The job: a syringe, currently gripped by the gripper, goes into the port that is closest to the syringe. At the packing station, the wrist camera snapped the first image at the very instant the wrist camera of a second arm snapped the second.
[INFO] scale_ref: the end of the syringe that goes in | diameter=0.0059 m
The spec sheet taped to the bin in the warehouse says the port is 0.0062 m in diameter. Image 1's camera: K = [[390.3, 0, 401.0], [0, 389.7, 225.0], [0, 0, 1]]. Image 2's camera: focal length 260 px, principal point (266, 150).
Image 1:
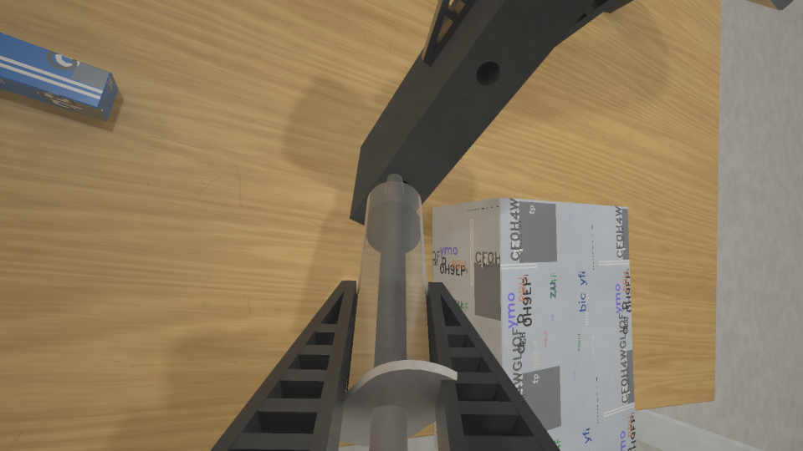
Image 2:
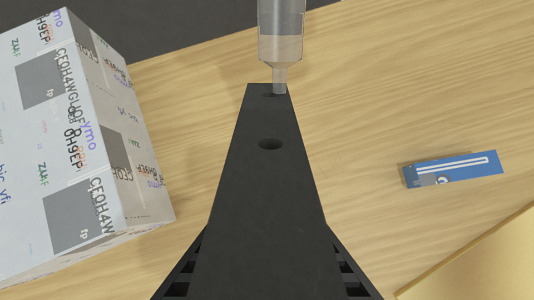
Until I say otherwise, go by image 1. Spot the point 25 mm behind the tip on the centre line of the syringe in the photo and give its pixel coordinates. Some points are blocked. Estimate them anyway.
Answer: (393, 234)

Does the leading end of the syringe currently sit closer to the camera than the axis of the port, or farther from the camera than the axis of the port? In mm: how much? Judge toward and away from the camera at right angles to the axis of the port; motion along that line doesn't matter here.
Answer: 4.3 mm closer

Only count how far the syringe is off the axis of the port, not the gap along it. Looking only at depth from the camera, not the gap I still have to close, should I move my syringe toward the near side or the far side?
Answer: Toward the far side.

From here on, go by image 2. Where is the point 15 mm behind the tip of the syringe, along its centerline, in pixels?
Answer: (280, 49)

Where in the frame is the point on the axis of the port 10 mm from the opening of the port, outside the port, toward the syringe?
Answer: (269, 67)

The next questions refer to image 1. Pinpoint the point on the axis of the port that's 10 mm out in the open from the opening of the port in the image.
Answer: (400, 207)

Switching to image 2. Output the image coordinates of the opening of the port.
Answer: (269, 94)

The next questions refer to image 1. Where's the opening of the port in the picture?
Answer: (400, 188)

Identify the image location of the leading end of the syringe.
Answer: (394, 180)

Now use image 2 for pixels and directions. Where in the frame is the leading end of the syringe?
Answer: (279, 92)

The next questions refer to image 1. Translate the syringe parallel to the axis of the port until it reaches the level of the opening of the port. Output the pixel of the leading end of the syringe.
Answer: (394, 176)

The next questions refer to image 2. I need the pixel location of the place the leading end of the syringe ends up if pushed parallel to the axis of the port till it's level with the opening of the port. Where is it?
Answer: (279, 96)
